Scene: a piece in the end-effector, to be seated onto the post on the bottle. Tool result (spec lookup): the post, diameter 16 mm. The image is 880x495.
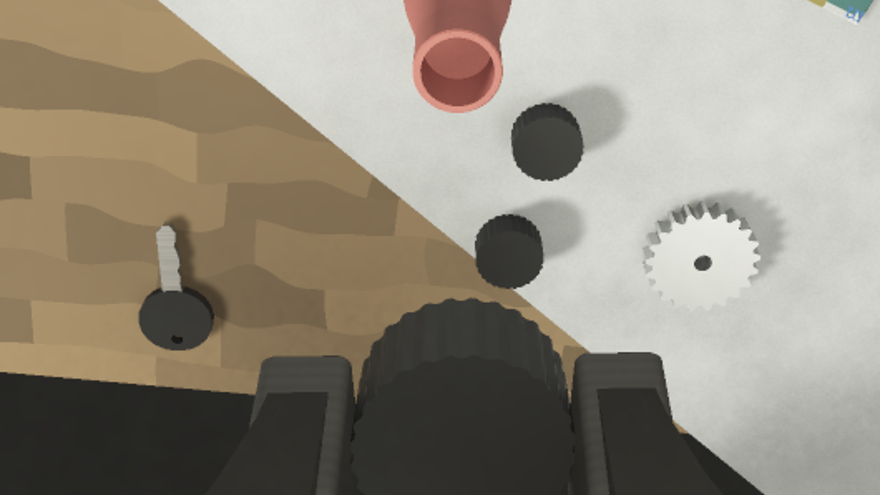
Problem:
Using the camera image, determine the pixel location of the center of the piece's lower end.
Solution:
(462, 388)
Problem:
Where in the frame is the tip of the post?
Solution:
(457, 72)
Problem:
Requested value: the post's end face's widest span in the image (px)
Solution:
91
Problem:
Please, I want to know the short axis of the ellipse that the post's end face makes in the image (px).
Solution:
83
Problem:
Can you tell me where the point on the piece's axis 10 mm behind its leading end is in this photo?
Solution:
(463, 446)
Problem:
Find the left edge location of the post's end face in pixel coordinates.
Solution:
(412, 72)
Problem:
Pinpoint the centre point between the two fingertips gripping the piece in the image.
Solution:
(463, 405)
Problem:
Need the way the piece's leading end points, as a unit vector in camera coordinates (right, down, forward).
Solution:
[-0.06, -0.32, 0.95]
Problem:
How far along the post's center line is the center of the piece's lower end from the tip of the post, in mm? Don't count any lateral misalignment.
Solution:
74.7 mm
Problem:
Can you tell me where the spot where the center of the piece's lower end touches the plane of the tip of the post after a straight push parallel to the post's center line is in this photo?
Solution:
(460, 111)
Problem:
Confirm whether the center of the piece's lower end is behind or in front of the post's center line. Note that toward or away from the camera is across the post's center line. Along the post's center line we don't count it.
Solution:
Behind
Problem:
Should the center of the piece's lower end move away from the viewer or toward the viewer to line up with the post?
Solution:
Toward
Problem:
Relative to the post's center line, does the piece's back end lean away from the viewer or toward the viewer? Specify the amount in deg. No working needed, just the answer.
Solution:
5° toward
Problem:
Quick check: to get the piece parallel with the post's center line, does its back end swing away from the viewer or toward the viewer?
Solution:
Away
